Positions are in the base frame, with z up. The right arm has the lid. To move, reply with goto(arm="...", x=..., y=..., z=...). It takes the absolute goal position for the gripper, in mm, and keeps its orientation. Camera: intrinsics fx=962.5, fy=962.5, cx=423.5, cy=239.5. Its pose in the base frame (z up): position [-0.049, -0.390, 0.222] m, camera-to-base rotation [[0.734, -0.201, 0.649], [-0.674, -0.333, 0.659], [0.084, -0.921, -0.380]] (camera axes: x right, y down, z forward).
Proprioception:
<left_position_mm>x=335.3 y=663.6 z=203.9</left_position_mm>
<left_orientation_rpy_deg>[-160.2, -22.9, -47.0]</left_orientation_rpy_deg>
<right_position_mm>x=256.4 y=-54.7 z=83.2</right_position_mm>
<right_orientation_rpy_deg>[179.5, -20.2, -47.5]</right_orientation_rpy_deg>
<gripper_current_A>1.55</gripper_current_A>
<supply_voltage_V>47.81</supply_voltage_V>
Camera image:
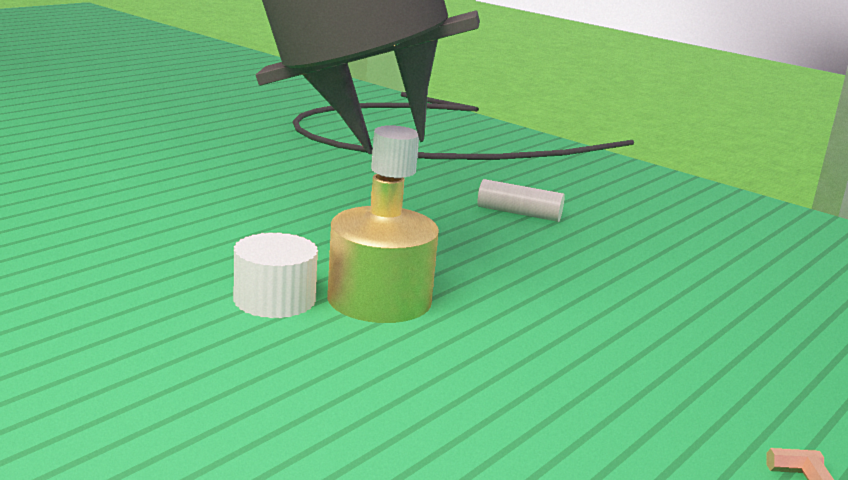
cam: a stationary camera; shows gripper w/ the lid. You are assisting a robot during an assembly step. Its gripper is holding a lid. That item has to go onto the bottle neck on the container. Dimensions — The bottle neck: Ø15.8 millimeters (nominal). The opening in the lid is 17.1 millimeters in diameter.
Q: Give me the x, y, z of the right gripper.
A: x=256.4 y=-54.7 z=83.2
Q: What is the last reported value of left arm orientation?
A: [-160.2, -22.9, -47.0]
